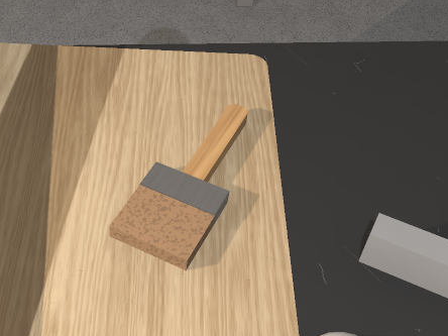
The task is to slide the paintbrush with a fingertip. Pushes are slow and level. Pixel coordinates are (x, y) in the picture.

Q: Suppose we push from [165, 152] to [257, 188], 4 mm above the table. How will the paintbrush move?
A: It slides, and turns clockwise by about 45° (seen from above).
